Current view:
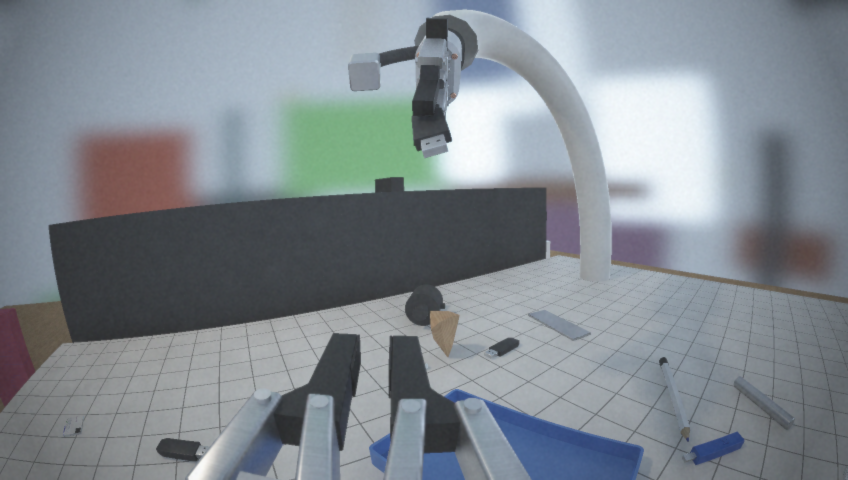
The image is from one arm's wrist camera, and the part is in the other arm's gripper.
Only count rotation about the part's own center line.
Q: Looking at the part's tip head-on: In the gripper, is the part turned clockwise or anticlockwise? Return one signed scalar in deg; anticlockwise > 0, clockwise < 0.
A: 15
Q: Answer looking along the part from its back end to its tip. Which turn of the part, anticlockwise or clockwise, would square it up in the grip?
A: Anticlockwise
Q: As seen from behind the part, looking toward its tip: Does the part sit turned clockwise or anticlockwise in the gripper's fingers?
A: Clockwise
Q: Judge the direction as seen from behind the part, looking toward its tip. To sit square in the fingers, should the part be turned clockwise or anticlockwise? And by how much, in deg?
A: Anticlockwise, 15 degrees
